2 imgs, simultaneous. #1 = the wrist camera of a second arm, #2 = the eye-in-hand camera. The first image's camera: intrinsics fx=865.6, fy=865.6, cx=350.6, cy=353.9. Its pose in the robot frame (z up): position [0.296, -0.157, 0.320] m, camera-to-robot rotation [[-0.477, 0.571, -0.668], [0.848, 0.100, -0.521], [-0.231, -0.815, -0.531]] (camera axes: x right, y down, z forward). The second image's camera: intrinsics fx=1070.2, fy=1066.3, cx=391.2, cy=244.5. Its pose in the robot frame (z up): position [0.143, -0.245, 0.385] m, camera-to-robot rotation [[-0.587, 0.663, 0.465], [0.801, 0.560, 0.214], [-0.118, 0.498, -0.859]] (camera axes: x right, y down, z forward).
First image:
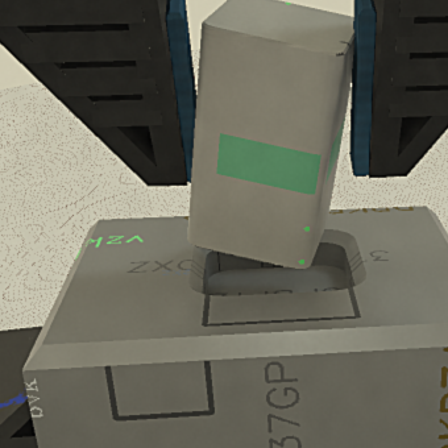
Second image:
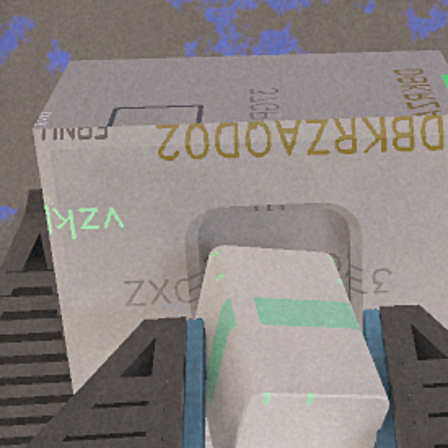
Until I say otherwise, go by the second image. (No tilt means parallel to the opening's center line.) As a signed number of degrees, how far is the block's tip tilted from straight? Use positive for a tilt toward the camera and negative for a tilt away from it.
+9°
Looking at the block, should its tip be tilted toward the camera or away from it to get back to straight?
away
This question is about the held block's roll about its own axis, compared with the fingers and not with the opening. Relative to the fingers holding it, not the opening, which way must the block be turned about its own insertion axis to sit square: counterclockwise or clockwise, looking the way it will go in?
Counterclockwise
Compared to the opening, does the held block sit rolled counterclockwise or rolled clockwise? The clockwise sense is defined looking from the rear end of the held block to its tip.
clockwise
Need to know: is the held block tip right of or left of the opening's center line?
left
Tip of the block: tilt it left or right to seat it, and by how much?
Right by 9°
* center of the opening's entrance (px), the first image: [276, 259]
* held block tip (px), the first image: [260, 230]
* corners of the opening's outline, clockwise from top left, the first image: [206, 237], [342, 231], [357, 284], [199, 292]
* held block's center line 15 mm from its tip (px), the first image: [274, 118]
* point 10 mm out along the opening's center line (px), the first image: [273, 184]
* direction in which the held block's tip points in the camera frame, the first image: [-0.17, 0.80, 0.58]
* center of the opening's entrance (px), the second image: [276, 283]
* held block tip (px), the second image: [261, 298]
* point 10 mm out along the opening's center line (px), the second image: [277, 323]
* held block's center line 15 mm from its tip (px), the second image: [285, 379]
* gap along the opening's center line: 4 mm
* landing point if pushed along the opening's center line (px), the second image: [261, 283]
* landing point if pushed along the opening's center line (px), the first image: [262, 259]
